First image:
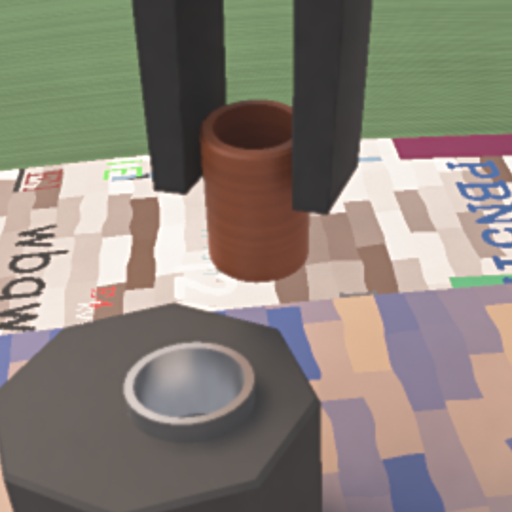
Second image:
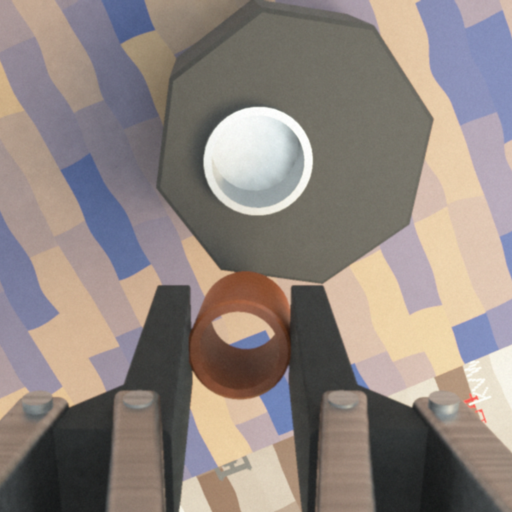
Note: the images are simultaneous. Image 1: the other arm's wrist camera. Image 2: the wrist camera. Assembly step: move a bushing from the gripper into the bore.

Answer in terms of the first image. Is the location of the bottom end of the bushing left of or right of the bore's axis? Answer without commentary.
Right

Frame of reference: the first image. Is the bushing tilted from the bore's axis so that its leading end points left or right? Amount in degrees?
Left, 1 degree

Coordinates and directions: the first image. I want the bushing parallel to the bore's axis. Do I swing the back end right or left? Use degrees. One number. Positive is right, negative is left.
-1

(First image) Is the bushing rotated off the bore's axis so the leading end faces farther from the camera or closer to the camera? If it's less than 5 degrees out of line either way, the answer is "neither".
Farther

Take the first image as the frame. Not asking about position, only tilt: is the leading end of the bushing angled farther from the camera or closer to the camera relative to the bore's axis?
Farther

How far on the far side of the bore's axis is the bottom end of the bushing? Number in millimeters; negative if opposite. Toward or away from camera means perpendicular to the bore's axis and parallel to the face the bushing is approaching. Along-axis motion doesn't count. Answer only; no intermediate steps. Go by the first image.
29.2
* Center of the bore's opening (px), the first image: [188, 381]
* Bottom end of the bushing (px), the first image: [258, 249]
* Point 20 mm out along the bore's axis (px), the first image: [177, 291]
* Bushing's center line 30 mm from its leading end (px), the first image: [255, 126]
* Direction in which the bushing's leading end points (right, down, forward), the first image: [0.03, 0.63, 0.78]
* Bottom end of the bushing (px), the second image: [245, 315]
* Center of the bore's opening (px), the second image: [258, 162]
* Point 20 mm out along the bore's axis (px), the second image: [262, 183]
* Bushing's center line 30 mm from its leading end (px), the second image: [238, 351]
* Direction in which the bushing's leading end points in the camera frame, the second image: [0.05, -0.25, 0.97]
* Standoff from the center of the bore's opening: 9.6 mm
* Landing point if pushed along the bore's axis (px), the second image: [244, 300]
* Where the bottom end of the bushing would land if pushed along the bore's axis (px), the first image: [261, 288]
